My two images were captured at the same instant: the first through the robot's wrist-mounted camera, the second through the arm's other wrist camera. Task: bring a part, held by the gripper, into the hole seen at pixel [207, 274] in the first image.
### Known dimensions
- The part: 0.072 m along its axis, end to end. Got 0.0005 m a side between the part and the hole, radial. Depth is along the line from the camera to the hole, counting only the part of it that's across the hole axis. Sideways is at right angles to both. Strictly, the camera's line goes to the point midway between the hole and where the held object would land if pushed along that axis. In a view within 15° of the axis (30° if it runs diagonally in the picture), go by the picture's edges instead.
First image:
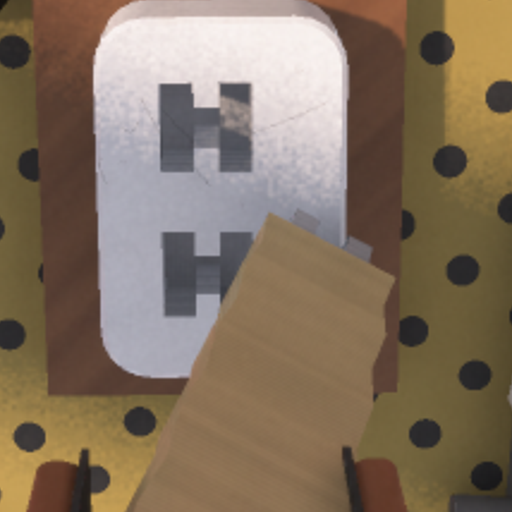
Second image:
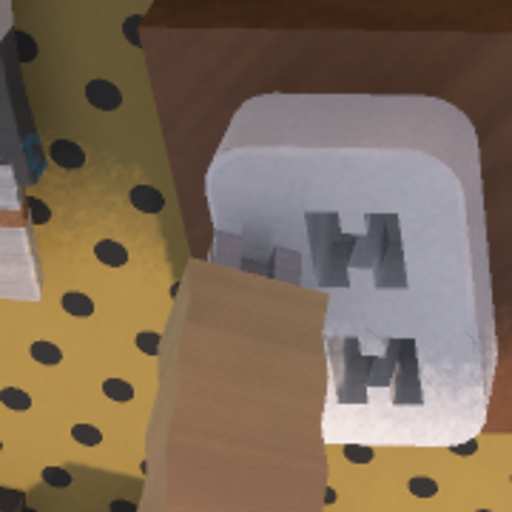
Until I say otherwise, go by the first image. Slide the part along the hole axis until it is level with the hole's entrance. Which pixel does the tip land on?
(315, 256)
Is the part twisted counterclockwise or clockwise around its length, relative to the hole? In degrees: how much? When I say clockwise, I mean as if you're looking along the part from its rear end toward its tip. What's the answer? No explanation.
25.8° clockwise
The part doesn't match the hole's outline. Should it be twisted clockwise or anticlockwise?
anticlockwise
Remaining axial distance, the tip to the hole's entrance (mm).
1 mm
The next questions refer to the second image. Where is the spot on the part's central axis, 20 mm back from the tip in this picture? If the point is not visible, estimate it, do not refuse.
(238, 385)
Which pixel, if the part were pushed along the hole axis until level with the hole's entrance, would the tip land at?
(250, 264)
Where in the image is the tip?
(247, 272)
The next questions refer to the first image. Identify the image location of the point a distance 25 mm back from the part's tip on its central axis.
(284, 359)
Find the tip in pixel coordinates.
(316, 260)
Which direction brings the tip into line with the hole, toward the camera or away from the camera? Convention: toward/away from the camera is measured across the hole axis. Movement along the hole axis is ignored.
Away
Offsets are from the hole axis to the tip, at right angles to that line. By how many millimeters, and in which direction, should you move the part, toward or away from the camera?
1 mm away from the camera
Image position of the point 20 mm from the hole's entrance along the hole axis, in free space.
(207, 351)
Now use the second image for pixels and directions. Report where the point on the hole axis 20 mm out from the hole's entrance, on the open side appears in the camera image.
(319, 366)
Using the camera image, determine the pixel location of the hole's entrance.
(356, 251)
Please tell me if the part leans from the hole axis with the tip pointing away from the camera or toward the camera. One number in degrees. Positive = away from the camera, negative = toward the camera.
5.3
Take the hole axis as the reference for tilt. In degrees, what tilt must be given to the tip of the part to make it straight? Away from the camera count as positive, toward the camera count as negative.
-5.3°
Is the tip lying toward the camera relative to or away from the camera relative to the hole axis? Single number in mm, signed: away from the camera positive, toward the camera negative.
7
